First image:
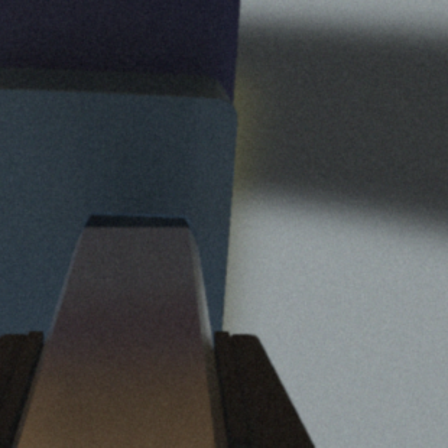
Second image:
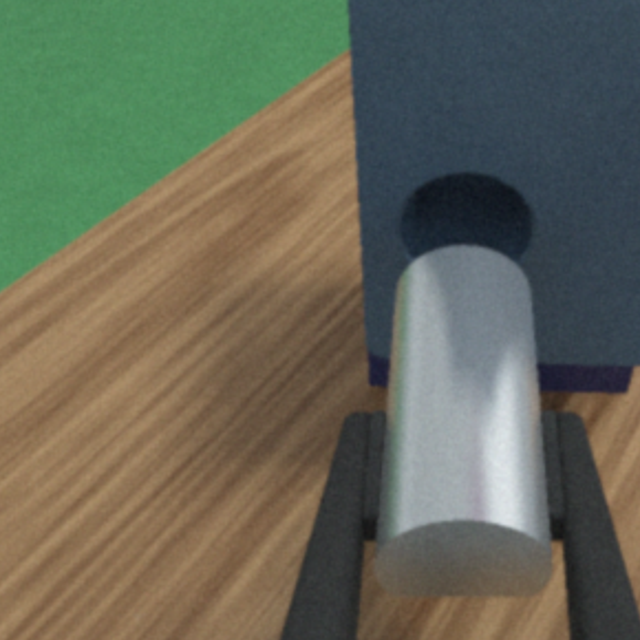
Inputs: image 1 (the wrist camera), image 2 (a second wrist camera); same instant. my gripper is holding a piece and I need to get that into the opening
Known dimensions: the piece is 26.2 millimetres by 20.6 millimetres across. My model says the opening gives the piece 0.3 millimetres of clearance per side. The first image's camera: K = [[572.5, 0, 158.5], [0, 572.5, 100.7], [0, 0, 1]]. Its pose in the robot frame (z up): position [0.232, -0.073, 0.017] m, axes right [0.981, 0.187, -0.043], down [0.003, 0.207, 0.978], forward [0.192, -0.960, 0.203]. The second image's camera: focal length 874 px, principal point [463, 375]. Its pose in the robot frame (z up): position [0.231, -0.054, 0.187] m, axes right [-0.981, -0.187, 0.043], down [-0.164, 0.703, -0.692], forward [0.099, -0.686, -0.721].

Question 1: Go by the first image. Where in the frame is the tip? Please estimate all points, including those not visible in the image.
[136, 261]
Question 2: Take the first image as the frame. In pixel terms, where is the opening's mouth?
[136, 248]
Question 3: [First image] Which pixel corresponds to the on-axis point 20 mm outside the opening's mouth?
[133, 294]
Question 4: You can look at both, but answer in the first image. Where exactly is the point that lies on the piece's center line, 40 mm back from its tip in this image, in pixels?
[126, 397]
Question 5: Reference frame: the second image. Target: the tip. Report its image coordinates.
[463, 299]
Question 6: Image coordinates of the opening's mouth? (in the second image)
[466, 232]
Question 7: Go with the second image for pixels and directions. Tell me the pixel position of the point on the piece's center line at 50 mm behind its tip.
[463, 512]
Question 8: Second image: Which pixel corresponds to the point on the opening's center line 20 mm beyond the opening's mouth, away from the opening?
[466, 297]
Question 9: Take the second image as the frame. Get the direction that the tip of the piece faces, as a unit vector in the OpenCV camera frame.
[0.00, -0.72, 0.69]
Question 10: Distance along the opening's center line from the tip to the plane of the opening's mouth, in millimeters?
15.1 mm
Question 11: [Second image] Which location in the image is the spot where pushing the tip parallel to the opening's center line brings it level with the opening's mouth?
[463, 250]
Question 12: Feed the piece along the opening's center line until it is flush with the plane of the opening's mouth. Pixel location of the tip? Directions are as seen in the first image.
[139, 230]
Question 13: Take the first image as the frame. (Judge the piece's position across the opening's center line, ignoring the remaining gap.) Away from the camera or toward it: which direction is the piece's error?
Toward the camera.
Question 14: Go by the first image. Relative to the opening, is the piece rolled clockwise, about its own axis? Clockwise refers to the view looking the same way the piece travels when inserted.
No
